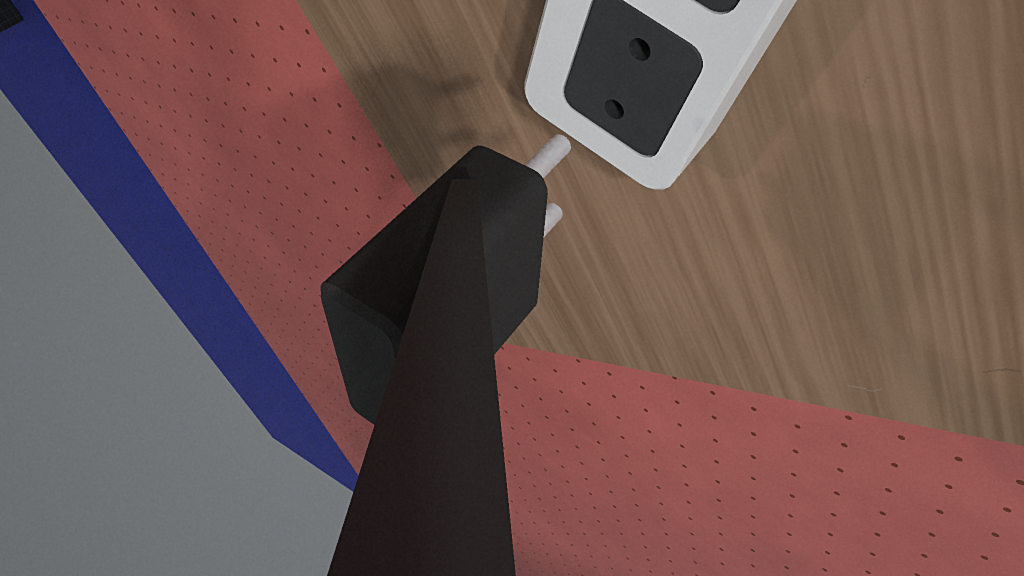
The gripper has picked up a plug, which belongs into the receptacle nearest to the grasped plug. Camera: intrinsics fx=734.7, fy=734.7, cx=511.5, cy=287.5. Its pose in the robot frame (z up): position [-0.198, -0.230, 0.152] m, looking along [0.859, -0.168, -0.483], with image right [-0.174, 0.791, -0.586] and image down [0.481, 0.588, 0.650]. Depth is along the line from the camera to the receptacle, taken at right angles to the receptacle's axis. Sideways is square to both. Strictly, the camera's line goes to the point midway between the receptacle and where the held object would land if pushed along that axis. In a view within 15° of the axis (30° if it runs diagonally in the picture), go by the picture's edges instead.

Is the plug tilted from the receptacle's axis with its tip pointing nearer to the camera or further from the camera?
further

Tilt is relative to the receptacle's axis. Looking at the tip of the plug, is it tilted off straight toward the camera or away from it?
Away

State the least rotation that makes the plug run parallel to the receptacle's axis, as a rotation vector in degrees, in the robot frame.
[1, 3, 0]

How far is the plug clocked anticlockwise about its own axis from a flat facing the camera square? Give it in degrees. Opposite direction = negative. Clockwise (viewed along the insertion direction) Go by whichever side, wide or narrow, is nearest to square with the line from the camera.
+27

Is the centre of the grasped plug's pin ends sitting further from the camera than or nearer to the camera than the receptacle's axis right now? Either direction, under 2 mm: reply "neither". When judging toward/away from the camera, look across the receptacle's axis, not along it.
neither

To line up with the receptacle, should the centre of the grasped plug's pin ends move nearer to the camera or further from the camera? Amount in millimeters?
nearer, 1.2 mm

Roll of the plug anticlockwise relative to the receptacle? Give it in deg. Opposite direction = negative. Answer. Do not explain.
+12

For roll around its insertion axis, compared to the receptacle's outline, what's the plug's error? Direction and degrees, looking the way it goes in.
Counterclockwise 12°

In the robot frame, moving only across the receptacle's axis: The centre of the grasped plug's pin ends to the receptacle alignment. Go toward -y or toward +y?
-y

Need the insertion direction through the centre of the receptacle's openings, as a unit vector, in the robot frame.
[0.00, 0.00, -1.00]

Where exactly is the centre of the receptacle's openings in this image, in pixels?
(626, 80)

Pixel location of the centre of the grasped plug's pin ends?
(559, 177)

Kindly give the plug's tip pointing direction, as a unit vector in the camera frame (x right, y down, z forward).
[0.56, -0.63, 0.53]

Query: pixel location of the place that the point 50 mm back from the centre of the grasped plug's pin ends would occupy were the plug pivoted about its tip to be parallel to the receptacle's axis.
(403, 339)

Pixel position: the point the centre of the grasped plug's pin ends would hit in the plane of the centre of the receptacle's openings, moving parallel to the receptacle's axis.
(636, 96)
